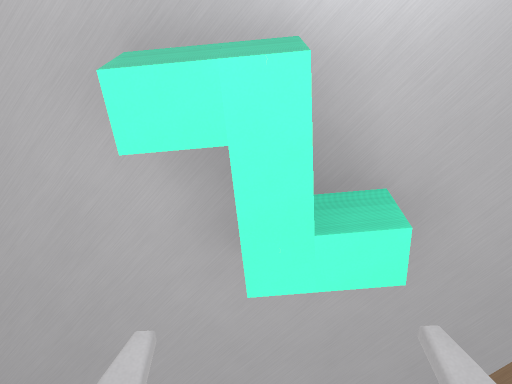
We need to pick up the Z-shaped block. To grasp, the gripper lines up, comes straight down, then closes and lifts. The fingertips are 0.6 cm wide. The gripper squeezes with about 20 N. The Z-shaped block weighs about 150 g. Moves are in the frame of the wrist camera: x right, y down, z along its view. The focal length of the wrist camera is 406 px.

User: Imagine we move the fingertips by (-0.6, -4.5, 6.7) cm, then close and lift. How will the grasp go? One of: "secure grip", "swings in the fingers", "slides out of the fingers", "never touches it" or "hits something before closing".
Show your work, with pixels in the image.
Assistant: Open fingertips: (181, 175) and (342, 173)
Their height above the table: 0.6 cm
Way in: clear.
The fingers overlap it by 2.6 cm from their tips.
Width at the pads: 2.9 cm
Once gripped, the pads press on it head-on.
Weight: about 150 g
Center of mass: (271, 174), 0.5 cm horizontally from the middle of where it's gripped
The pads can hold that.
Answer: secure grip
